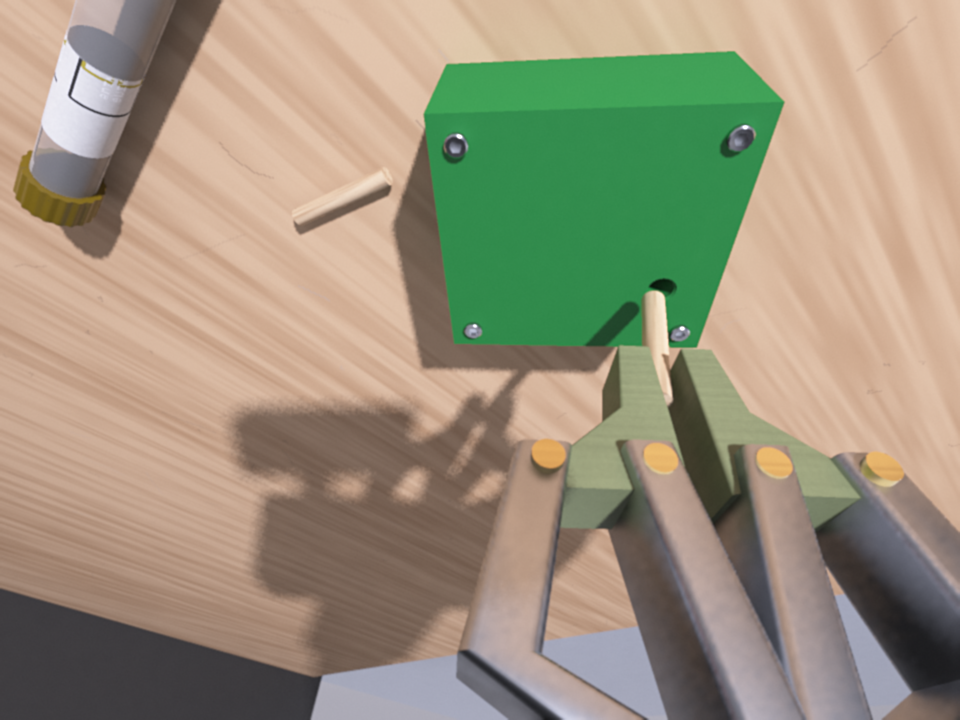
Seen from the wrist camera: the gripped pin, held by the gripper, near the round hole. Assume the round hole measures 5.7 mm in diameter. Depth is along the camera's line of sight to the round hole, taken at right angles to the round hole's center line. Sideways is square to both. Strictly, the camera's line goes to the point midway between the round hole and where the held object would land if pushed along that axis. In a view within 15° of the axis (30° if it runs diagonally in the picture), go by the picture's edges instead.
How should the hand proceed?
Tilt the gripped pin's rear end 6 degrees right and 6 degrees away from the camera, pivoting on its tip. Shift the gripped pin 2.1 mm right and 2.2 mm away from the camera. Then slide it straight in.
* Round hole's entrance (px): (661, 290)
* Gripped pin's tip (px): (653, 300)
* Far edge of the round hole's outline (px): (663, 299)
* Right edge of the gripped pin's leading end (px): (664, 297)
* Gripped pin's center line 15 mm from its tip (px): (655, 344)
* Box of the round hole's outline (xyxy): [647, 280, 674, 300]
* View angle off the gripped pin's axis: 35 degrees
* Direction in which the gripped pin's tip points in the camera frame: [0.23, -0.66, 0.71]
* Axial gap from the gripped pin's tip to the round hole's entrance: 5.2 mm
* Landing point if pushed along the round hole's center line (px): (649, 285)
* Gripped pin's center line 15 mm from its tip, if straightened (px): (665, 348)
